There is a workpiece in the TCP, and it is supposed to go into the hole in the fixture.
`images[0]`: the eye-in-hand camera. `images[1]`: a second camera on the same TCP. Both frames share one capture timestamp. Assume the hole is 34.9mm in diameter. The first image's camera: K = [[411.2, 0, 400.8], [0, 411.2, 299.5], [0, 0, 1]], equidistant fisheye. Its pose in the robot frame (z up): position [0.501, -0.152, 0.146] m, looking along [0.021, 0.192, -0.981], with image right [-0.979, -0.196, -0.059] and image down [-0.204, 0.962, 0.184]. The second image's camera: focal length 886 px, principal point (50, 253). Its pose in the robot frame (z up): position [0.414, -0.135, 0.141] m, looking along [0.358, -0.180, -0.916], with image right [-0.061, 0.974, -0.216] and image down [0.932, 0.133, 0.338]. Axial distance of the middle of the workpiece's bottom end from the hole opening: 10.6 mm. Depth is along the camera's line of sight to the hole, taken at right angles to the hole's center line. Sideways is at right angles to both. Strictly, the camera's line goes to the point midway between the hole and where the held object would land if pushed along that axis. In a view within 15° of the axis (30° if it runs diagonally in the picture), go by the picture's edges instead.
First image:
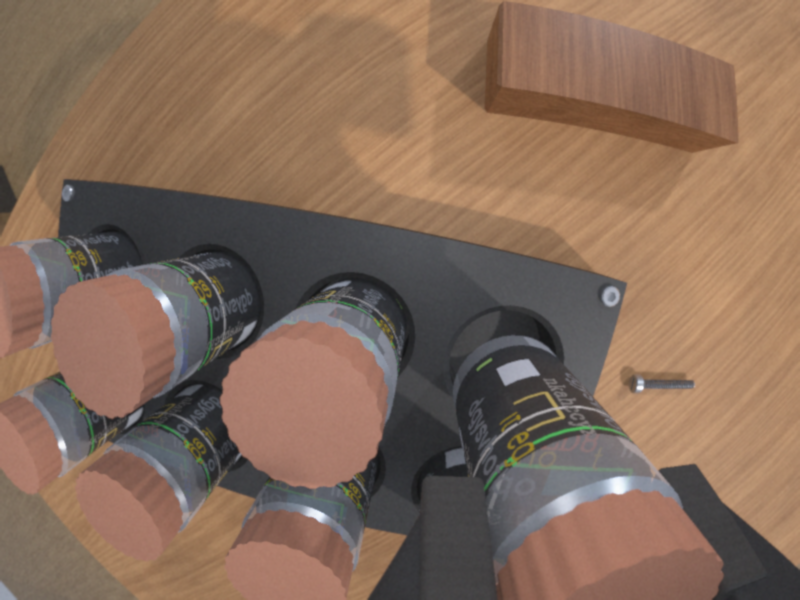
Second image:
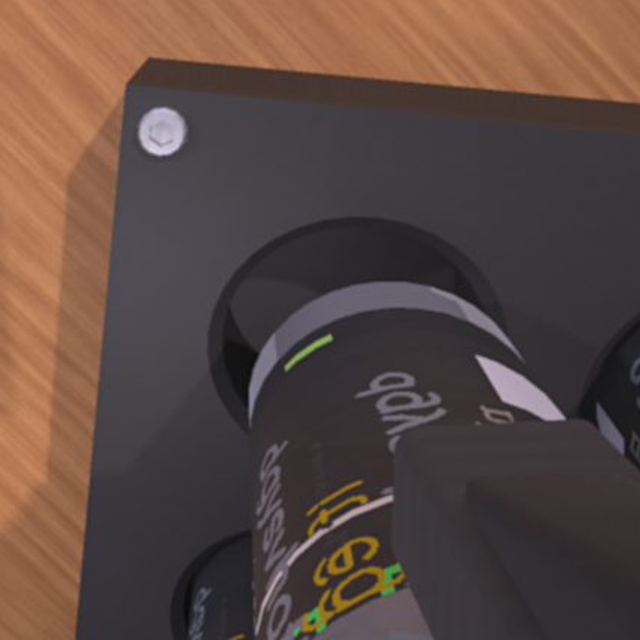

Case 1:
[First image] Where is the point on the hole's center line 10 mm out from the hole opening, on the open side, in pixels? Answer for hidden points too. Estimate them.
(511, 378)

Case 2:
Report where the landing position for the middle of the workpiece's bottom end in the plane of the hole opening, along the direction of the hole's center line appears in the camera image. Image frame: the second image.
(370, 359)

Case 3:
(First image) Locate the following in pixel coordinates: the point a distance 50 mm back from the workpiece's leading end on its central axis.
(561, 495)

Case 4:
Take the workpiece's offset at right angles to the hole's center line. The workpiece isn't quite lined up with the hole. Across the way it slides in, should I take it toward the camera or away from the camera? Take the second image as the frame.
toward

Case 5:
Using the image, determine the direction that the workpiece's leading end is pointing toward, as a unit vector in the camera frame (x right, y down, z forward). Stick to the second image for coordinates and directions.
[0.20, -0.31, 0.93]

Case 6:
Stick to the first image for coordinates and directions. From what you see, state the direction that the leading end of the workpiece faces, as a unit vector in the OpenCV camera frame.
[0.03, -0.21, 0.98]

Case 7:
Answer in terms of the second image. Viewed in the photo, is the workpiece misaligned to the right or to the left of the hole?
Right

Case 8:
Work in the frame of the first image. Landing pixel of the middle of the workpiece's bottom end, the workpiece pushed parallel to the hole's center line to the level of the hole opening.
(501, 373)

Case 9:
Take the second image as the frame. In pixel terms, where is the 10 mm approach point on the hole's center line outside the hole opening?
(359, 387)

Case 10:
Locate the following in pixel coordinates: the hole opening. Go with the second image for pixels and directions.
(352, 352)

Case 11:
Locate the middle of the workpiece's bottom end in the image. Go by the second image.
(380, 397)

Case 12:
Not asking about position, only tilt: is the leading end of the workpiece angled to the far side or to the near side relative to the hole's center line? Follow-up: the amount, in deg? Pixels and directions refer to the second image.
far side, 1 degree

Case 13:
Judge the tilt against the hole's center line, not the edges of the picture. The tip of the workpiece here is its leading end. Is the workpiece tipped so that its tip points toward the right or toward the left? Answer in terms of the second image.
Its tip points toward the left.

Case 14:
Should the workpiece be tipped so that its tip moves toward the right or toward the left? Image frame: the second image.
Its tip should move toward the right.

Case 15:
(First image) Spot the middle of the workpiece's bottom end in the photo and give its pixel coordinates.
(507, 386)

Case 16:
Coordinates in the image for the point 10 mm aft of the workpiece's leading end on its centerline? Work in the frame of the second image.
(394, 437)

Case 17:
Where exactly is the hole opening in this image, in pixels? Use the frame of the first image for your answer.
(505, 366)

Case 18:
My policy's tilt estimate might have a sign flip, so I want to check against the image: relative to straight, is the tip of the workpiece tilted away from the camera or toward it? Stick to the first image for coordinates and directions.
The tip is tilted toward the camera.
